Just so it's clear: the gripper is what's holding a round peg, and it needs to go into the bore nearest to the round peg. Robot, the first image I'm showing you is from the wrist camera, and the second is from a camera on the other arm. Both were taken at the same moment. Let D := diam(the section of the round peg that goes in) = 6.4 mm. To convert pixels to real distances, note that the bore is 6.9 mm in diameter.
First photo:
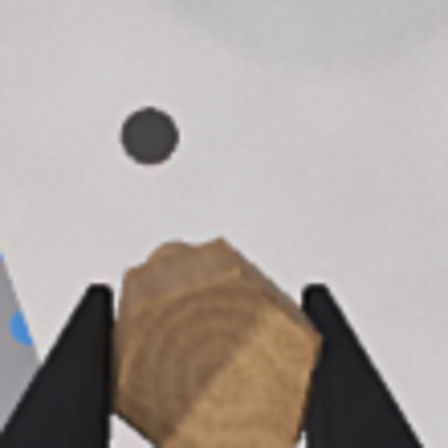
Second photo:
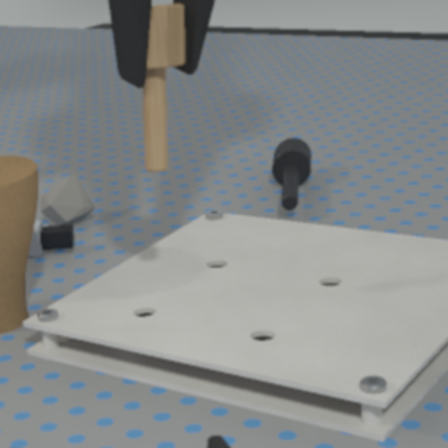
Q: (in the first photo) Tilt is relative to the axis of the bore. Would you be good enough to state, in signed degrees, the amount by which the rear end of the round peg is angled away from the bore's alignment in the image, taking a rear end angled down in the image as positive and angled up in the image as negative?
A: -3°
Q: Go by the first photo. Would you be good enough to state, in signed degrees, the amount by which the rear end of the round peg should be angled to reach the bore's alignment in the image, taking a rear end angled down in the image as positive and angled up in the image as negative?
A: +3°
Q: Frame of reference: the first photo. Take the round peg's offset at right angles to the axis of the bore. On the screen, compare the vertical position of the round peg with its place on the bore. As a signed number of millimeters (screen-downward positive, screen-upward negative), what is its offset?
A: +5.8 mm
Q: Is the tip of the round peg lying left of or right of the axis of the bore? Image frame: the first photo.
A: right
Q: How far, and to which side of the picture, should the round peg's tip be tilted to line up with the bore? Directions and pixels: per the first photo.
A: 5° to the right
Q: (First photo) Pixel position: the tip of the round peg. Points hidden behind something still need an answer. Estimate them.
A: [175, 272]
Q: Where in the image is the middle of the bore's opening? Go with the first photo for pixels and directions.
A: [149, 137]
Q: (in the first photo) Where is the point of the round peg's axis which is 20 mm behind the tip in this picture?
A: [193, 316]
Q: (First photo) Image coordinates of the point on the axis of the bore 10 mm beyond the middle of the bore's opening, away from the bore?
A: [146, 151]
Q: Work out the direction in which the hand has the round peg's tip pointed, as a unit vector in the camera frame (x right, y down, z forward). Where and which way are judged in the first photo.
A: [-0.09, -0.21, 0.97]
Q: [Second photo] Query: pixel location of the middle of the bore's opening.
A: [144, 312]
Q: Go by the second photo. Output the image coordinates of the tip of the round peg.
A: [156, 170]
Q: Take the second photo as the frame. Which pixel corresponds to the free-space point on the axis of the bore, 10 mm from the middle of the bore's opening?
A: [142, 281]
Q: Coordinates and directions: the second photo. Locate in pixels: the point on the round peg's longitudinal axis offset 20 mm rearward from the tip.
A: [154, 94]
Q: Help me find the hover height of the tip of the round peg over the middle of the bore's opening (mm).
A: 43.1
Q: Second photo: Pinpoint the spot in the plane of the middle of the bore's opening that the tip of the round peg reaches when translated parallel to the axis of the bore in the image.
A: [166, 313]
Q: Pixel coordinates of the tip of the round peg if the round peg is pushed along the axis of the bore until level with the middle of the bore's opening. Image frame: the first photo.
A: [182, 186]
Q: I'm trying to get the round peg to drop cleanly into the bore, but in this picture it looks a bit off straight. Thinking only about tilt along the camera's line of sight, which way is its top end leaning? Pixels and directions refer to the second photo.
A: Away from the camera
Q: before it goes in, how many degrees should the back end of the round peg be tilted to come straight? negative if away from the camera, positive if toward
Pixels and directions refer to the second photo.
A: +6°
